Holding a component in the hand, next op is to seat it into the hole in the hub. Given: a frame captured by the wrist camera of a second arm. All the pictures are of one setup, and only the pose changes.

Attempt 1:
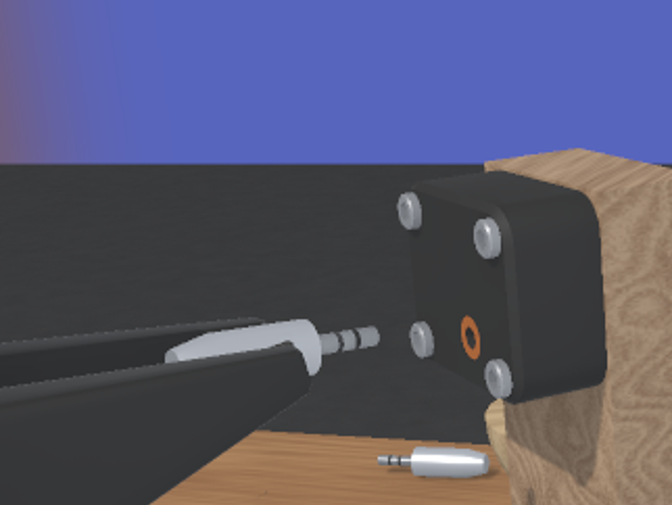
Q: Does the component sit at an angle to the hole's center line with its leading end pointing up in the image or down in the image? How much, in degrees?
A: 1° down

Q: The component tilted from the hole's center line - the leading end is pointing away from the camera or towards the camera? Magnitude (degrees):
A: 10° away
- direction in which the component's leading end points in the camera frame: [0.78, -0.18, 0.60]

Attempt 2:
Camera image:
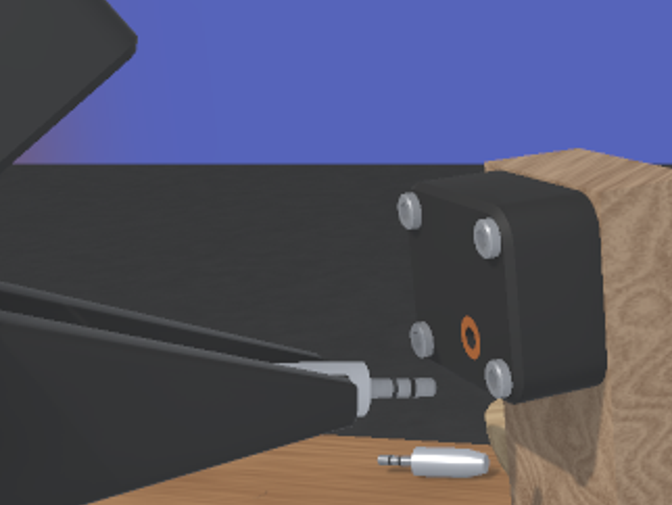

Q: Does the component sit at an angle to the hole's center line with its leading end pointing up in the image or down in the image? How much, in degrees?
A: 10° down

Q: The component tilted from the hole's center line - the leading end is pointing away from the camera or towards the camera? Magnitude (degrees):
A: 1° towards
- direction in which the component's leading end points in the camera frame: [0.90, -0.03, 0.44]

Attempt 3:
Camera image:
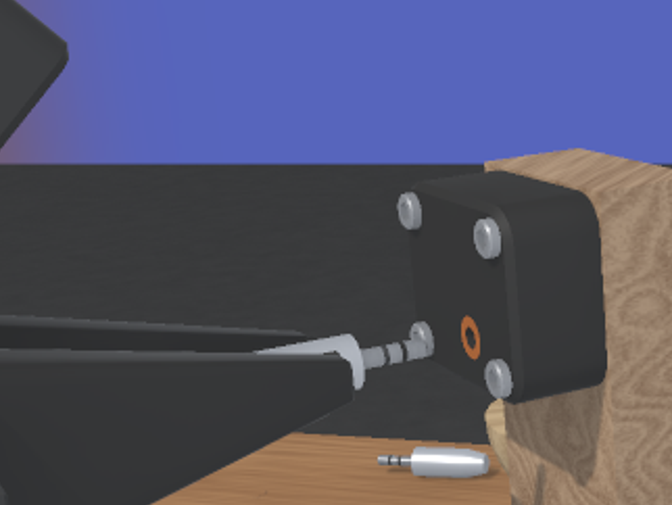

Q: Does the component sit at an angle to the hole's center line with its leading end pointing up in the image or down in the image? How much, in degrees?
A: 0°

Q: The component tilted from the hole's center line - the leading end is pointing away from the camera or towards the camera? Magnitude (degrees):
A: 0°
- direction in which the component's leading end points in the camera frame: [0.87, -0.21, 0.45]

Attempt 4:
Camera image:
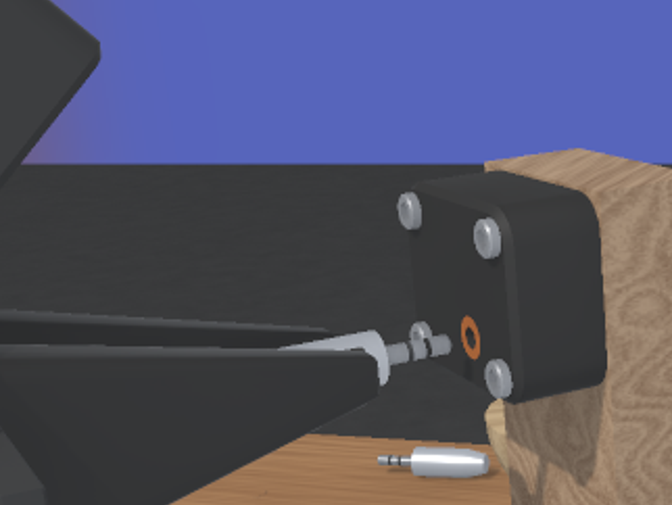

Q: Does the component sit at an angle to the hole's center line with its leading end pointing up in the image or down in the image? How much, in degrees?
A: 0°

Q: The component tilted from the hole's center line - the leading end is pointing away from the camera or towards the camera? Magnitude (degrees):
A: 0°
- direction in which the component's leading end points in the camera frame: [0.87, -0.21, 0.45]

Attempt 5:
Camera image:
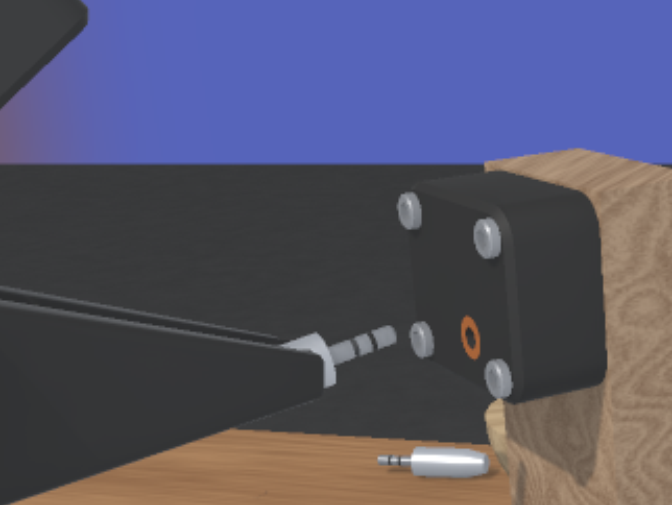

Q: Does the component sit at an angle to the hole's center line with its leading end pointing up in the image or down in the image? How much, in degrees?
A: 9° up

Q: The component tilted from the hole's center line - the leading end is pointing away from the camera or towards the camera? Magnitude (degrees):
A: 4° towards
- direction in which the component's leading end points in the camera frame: [0.86, -0.36, 0.37]

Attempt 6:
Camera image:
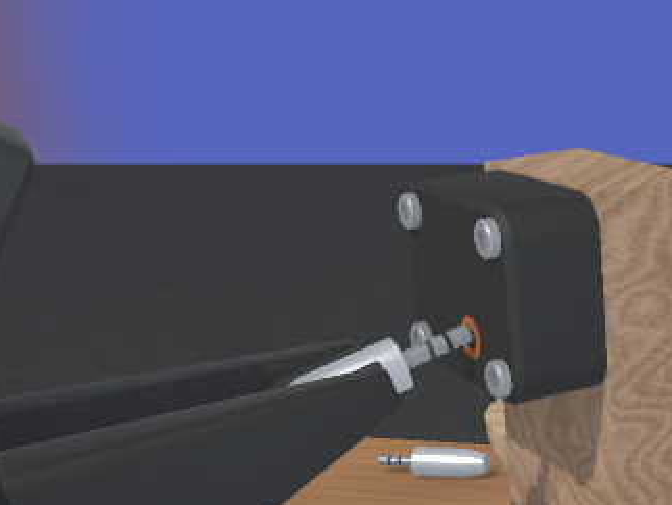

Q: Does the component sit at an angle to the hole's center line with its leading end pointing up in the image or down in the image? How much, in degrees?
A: 13° up

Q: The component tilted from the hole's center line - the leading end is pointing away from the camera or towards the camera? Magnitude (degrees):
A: 11° towards
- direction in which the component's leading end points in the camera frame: [0.87, -0.42, 0.25]

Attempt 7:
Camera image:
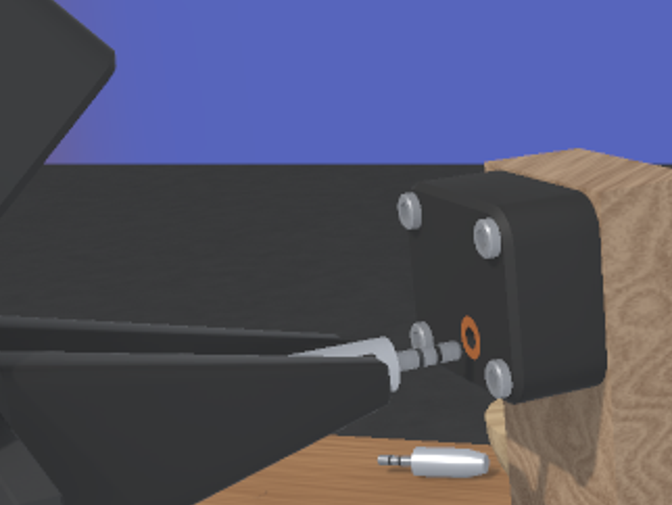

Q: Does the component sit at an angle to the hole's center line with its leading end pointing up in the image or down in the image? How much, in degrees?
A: 0°

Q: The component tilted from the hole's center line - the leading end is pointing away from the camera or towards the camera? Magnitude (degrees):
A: 0°
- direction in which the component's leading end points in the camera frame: [0.87, -0.21, 0.45]

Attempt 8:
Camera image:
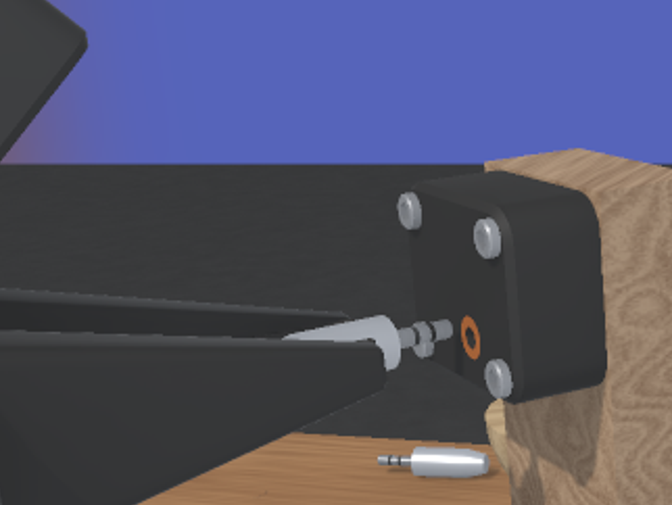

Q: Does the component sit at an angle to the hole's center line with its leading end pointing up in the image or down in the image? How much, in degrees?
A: 1° up

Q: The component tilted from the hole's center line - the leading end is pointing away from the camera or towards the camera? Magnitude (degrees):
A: 10° away
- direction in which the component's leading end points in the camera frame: [0.77, -0.22, 0.59]
